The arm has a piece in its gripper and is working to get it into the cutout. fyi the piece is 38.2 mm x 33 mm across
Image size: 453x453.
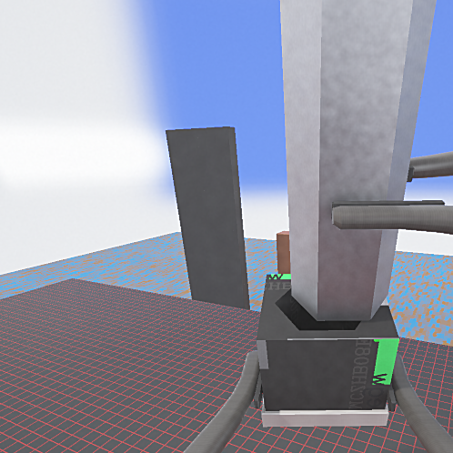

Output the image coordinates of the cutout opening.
[324, 302]

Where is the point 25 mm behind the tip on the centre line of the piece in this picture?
[343, 235]

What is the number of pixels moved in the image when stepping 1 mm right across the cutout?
2.6

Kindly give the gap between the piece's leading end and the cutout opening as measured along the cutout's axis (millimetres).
1.1

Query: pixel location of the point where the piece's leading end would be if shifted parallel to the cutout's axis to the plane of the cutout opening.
[339, 297]

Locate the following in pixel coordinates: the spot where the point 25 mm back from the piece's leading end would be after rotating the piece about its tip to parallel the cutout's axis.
[343, 235]

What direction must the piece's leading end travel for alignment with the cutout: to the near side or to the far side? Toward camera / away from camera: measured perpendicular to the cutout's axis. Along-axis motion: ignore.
near side

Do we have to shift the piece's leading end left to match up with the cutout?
yes
